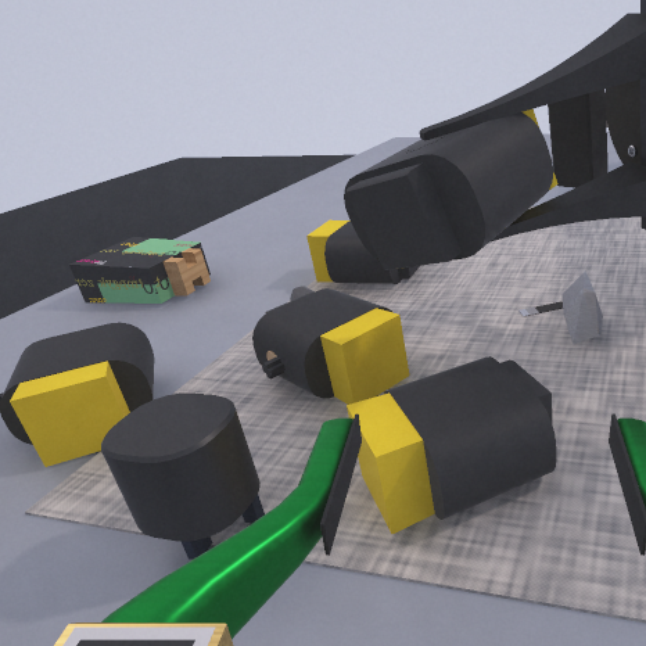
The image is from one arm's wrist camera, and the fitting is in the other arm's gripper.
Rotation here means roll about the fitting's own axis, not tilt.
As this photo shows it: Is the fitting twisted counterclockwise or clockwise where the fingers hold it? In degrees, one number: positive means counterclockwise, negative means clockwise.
15
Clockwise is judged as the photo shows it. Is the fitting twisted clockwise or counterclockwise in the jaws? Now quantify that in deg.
15 degrees counterclockwise
